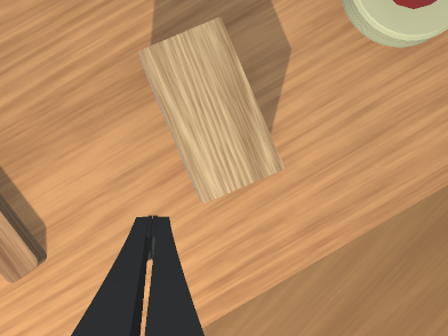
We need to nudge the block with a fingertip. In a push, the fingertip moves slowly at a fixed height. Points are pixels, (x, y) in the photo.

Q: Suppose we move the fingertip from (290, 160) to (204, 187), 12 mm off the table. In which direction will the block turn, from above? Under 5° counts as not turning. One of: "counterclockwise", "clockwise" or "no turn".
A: clockwise
